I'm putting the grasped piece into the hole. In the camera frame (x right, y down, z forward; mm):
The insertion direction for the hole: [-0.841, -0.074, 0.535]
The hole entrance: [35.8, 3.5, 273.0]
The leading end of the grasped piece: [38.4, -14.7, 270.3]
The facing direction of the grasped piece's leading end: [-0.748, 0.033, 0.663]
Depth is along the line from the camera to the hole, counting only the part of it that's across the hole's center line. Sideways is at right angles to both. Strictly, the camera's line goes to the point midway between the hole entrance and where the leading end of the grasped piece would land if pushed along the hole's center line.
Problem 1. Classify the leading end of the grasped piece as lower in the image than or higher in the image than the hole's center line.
higher
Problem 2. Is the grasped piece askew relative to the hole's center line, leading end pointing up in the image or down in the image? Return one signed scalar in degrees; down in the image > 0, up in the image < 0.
5.9
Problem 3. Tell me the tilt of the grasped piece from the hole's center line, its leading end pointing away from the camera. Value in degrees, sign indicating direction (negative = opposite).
9.2
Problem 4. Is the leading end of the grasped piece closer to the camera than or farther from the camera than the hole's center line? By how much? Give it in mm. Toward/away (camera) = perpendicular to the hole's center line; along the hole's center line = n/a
closer, 1 mm
